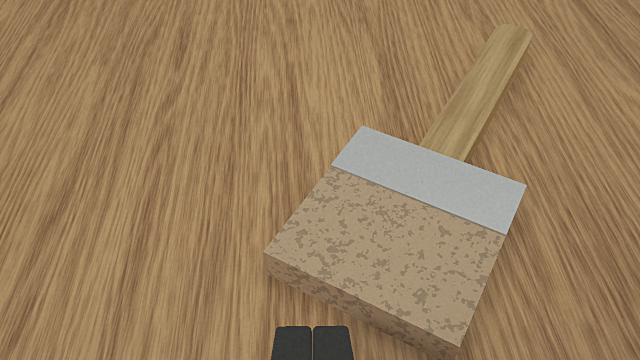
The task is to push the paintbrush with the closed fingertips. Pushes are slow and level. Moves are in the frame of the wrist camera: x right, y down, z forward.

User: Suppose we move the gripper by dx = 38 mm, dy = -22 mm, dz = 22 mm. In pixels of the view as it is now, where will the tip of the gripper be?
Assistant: (431, 264)

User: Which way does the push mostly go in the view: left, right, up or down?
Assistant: right

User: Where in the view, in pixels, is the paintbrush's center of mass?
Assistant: (432, 174)

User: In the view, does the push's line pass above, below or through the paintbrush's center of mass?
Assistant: Below it

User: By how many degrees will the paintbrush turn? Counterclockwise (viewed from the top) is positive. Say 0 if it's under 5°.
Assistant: 12
